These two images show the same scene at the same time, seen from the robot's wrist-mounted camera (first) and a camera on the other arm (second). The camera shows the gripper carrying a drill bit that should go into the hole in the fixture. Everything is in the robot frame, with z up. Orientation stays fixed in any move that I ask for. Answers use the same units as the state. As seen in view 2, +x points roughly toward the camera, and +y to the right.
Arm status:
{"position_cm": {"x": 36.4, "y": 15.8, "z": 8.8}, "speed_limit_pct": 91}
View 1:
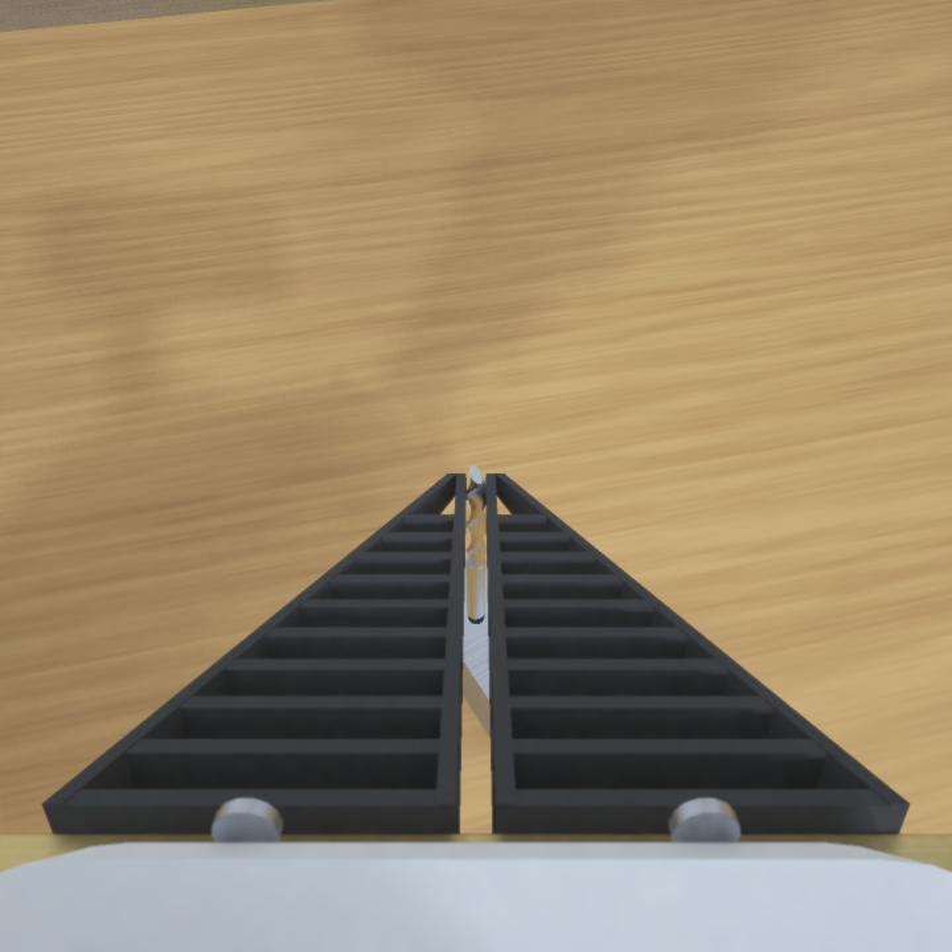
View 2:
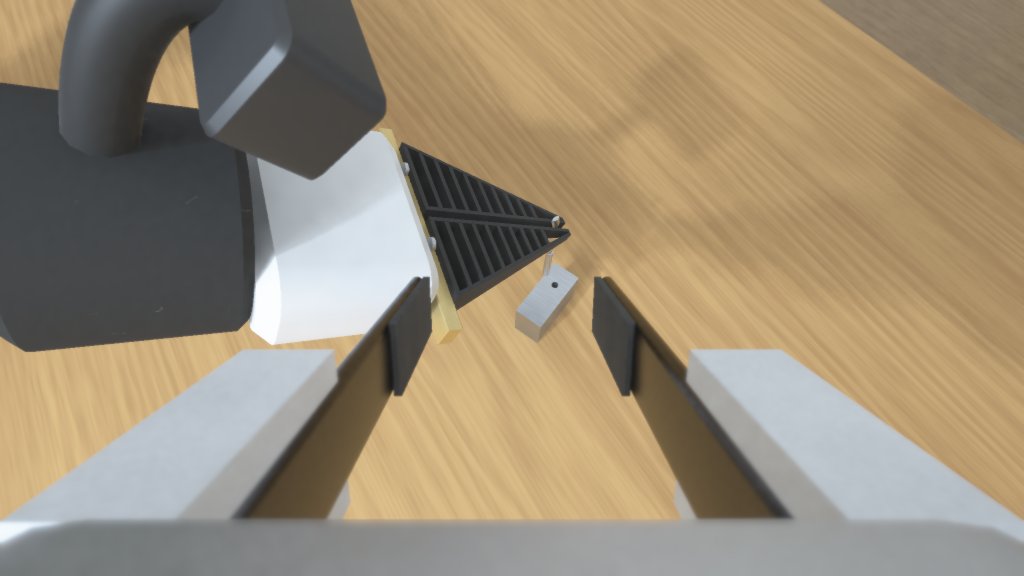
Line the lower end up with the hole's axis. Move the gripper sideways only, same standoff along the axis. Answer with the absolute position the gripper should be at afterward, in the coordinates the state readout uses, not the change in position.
{"x": 36.1, "y": 16.5, "z": 8.8}
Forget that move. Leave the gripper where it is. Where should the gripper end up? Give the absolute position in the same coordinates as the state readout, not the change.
{"x": 36.4, "y": 15.8, "z": 8.8}
